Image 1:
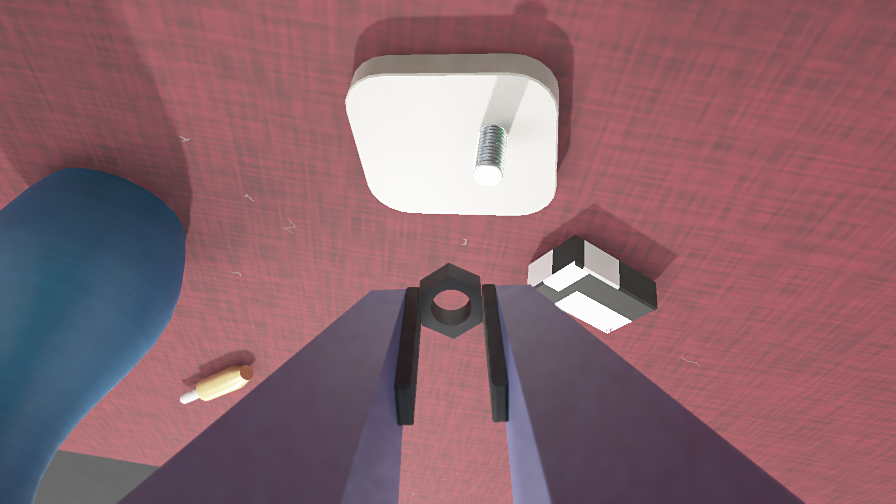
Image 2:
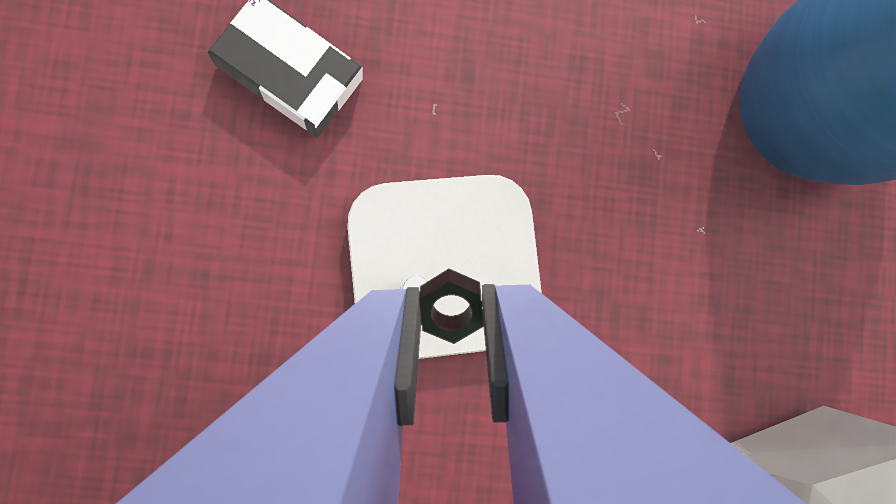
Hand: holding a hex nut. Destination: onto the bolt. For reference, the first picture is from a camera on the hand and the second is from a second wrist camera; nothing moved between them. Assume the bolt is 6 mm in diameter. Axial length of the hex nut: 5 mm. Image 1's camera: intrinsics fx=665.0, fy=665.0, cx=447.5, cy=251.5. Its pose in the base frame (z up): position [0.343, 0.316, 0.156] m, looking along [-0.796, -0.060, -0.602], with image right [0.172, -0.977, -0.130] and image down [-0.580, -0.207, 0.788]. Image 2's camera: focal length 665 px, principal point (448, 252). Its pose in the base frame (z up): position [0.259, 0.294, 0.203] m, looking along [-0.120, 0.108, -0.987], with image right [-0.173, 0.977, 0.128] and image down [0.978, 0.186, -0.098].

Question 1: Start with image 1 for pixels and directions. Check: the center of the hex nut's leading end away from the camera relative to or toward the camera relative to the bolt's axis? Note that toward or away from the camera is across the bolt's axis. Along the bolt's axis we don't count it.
toward
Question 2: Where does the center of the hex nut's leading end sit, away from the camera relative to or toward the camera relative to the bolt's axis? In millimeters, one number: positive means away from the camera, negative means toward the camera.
-2.4
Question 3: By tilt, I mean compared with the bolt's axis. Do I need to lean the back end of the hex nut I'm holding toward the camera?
No.
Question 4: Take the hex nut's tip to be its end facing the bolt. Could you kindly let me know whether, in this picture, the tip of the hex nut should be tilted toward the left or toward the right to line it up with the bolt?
The tip should be tilted toward the right.
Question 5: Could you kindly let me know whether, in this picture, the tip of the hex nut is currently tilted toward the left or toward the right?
The tip is tilted toward the left.
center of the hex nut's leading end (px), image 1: (451, 292)
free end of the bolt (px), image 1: (487, 176)
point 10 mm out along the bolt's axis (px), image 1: (482, 215)
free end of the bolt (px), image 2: (416, 289)
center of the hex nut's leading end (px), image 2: (451, 298)
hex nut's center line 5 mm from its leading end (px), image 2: (451, 313)
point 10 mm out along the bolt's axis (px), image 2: (420, 287)
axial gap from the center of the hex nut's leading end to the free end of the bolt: 29.2 mm
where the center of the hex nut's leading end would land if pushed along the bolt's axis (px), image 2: (432, 302)
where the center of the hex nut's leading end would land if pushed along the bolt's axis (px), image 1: (470, 164)
